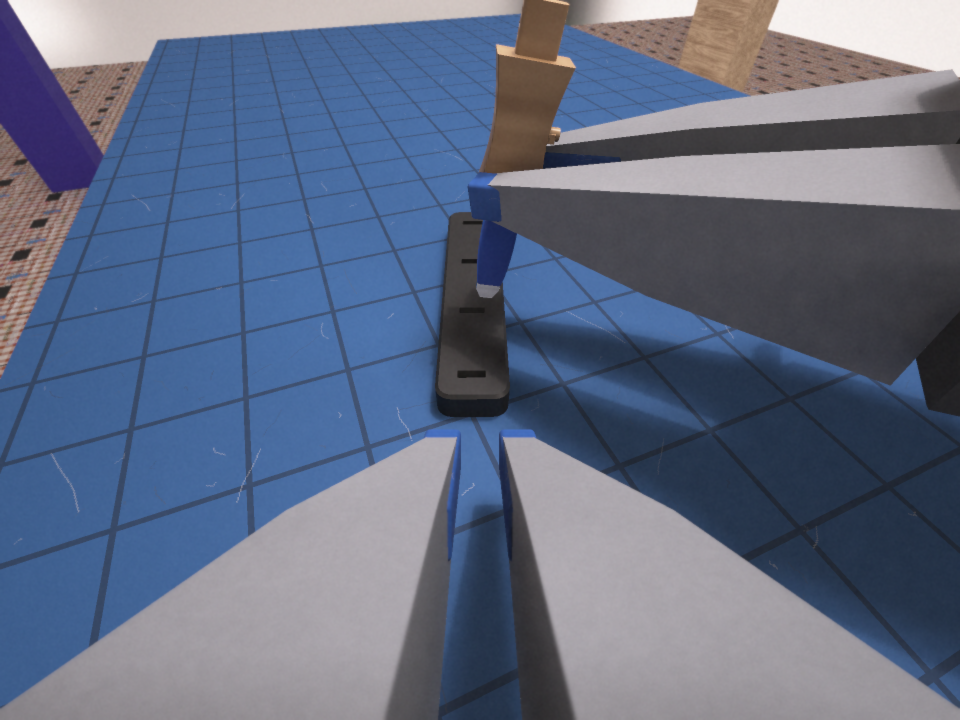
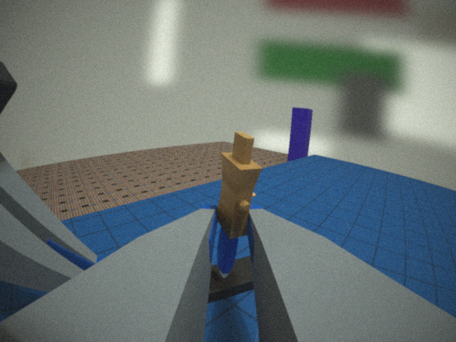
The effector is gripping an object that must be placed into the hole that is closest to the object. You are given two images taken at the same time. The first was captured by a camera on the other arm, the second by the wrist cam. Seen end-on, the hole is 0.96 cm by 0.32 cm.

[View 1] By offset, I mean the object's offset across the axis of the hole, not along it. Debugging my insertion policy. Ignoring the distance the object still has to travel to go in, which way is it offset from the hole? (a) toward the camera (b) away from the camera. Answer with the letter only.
b
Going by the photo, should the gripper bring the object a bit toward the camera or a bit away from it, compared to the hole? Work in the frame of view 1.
A bit toward the camera, 3 mm.
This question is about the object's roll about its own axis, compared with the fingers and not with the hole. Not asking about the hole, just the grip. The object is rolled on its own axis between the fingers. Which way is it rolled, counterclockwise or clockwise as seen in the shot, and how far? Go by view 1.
Counterclockwise, 25°
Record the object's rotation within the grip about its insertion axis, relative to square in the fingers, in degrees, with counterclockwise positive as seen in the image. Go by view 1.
+25°
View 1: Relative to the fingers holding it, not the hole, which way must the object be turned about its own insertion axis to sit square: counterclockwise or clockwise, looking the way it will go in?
Clockwise
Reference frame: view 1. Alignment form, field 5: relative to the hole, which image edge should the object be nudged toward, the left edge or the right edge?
Left edge
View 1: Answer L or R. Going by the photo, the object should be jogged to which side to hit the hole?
L
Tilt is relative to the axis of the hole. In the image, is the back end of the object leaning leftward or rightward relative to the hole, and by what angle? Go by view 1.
Rightward, 9°
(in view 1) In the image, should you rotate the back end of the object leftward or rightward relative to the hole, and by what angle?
Leftward, 9°
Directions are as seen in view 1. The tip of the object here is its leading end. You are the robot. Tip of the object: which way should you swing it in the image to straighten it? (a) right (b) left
a
